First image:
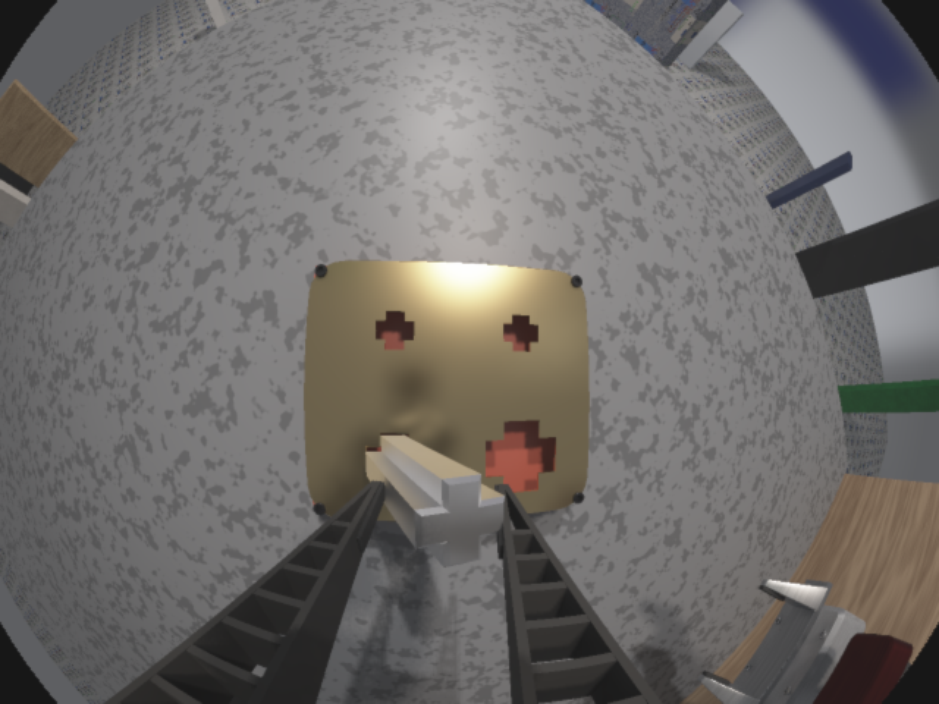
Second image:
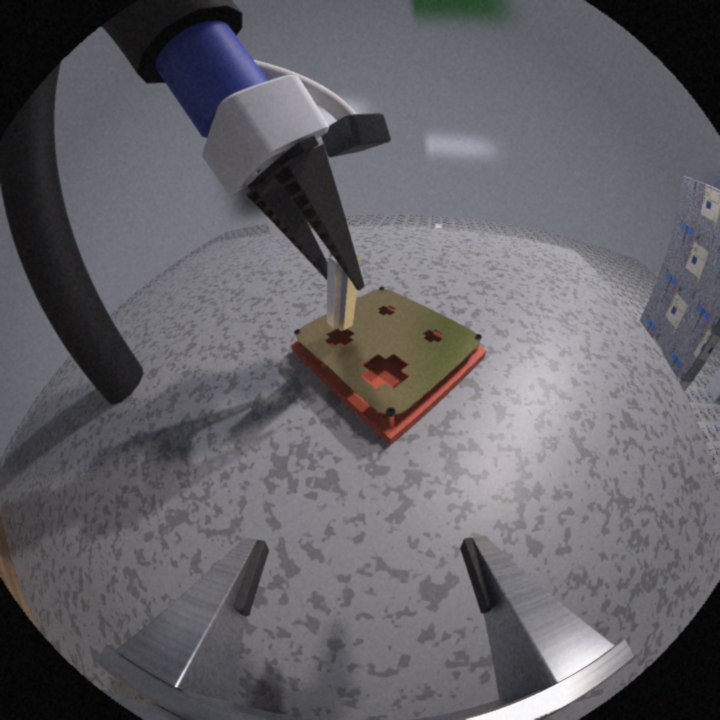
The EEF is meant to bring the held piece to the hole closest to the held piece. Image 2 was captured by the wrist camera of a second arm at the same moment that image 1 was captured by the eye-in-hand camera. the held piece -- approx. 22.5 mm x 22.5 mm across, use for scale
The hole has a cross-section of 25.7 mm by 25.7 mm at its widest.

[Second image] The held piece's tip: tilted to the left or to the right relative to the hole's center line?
Left
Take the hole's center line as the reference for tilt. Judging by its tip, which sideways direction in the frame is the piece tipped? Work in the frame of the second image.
Left
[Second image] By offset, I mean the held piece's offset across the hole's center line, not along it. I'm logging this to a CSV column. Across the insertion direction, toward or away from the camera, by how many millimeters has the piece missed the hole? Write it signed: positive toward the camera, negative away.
-1.7
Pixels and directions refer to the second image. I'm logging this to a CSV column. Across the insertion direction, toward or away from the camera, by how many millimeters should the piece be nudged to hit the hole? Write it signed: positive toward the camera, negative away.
1.7
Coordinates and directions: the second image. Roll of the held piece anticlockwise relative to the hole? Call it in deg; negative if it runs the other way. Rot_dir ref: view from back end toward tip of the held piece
0
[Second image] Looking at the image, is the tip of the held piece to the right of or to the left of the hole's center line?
Right
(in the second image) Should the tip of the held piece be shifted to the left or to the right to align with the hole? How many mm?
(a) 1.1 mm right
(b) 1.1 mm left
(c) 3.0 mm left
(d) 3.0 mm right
c
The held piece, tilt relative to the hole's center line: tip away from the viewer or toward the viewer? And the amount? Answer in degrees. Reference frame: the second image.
Away, 14°
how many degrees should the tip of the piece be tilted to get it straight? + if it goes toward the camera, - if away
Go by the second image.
+14°
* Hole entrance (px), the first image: (394, 461)
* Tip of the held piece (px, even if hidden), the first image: (392, 461)
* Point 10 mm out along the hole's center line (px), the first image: (393, 466)
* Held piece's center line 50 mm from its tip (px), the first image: (434, 499)
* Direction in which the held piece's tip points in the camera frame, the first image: [-0.44, 0.09, 0.89]
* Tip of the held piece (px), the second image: (340, 320)
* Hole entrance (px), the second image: (339, 336)
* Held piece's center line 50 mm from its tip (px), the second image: (343, 276)
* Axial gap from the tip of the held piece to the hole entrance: 16.4 mm
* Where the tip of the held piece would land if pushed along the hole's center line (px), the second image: (342, 335)
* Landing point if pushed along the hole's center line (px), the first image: (394, 453)
